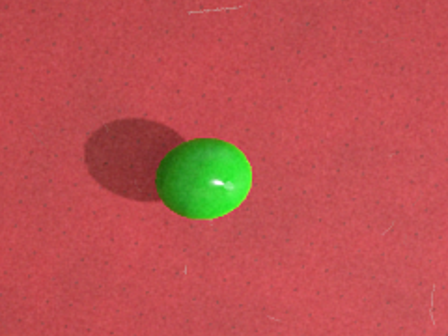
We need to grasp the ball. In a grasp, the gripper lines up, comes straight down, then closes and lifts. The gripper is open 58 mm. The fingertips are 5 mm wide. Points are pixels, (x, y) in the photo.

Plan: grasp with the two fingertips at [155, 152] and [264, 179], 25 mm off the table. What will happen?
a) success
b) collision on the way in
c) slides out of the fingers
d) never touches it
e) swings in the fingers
a
